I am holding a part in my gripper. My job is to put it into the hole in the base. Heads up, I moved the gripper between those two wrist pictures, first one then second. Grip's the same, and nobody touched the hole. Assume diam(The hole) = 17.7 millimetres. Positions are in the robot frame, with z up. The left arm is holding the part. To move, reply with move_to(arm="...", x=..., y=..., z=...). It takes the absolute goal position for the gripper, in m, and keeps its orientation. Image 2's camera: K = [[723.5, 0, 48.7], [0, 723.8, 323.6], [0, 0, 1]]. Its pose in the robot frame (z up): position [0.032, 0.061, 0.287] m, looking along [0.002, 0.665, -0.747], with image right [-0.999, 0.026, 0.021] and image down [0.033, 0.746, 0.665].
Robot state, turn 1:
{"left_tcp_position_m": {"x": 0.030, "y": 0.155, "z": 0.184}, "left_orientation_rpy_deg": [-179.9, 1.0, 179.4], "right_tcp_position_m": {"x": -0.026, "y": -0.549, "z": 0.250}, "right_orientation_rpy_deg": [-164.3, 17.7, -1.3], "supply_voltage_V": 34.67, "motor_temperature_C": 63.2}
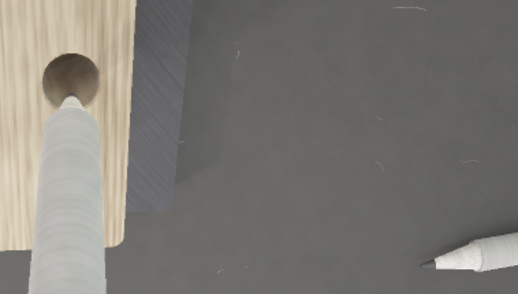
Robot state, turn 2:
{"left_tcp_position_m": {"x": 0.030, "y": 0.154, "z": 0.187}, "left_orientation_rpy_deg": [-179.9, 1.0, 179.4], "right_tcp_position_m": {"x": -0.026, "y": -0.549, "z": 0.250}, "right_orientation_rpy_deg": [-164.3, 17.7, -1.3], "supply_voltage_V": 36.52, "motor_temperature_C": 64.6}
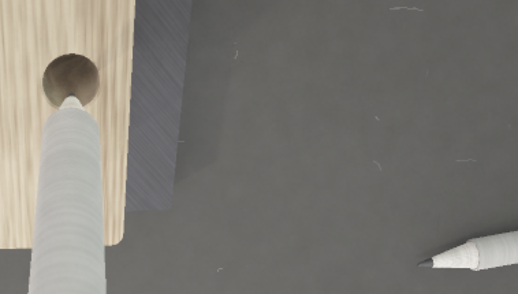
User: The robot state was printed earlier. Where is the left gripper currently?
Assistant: {"x": 0.030, "y": 0.154, "z": 0.187}
